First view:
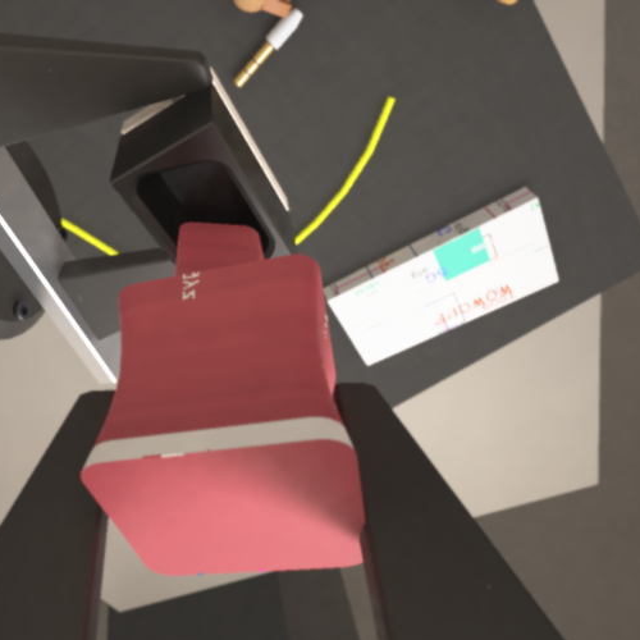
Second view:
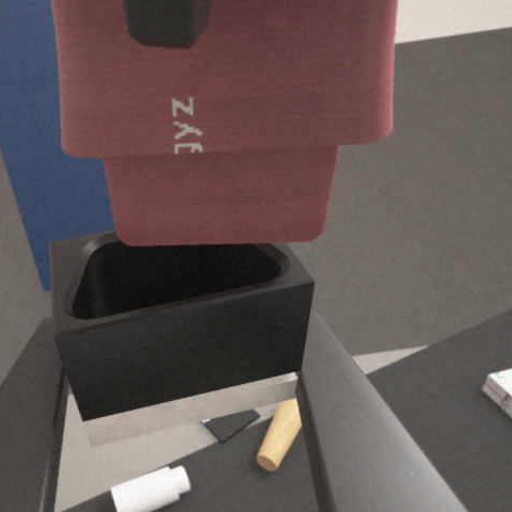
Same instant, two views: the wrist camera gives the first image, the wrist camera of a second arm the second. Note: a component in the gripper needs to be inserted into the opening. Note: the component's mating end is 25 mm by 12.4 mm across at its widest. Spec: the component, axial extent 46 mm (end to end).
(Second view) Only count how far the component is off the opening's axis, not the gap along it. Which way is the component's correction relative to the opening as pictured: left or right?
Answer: Left
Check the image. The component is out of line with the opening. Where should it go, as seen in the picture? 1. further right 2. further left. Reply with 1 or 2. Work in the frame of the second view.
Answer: 2
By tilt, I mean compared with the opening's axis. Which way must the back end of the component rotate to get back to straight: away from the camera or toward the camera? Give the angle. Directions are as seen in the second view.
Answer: Away from the camera, 2°
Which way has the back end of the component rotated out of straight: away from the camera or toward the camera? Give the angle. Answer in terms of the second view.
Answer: Toward the camera, 2°
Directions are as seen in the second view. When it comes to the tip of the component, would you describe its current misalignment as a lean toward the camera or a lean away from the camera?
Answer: Away
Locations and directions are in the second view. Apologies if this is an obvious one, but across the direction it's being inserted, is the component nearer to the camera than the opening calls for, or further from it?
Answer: further
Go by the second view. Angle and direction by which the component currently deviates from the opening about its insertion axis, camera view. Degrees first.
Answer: 17° clockwise
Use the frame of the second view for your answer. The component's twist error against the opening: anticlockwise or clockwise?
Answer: The twist error is clockwise.
